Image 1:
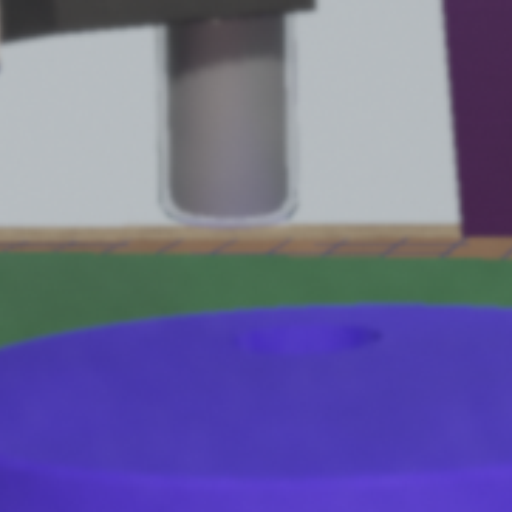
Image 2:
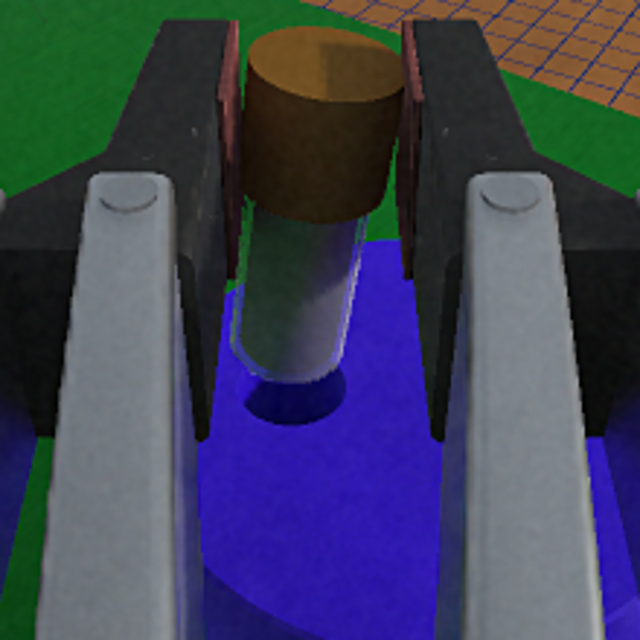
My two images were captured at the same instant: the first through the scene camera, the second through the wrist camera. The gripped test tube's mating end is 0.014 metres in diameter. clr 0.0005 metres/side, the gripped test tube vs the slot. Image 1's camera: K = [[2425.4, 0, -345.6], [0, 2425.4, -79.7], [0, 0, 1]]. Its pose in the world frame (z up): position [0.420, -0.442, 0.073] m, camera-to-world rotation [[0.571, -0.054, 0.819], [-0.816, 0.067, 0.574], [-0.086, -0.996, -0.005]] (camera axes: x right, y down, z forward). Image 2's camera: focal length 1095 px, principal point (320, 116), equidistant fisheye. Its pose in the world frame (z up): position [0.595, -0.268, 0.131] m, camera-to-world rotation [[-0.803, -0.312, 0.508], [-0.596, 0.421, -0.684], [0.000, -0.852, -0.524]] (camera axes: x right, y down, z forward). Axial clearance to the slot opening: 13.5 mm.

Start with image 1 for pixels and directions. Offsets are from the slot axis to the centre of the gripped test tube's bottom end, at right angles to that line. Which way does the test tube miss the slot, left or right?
left
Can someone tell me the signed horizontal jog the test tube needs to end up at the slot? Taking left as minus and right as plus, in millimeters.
+6.7 mm
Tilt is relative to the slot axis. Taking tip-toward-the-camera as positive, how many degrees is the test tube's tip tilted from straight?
-7 degrees
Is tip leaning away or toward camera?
away
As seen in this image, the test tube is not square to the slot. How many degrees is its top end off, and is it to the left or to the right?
4 degrees, to the right
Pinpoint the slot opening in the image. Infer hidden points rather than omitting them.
(306, 338)
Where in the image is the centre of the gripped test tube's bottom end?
(228, 213)
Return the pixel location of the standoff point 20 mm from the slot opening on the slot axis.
(289, 144)
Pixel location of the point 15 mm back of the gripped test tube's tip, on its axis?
(225, 70)
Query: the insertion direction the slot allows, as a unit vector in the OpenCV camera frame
[0.09, 1.00, 0.01]
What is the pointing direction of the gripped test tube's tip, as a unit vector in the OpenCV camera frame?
[0.05, 0.99, 0.13]
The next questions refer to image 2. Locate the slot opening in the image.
(291, 385)
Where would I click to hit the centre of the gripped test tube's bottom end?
(285, 349)
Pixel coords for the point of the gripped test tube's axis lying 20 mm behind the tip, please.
(305, 219)
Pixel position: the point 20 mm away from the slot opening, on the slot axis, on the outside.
(289, 274)
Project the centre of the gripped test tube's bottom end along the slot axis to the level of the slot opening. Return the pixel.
(287, 422)
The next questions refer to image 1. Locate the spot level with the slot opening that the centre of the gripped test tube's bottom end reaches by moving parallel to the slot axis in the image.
(239, 343)
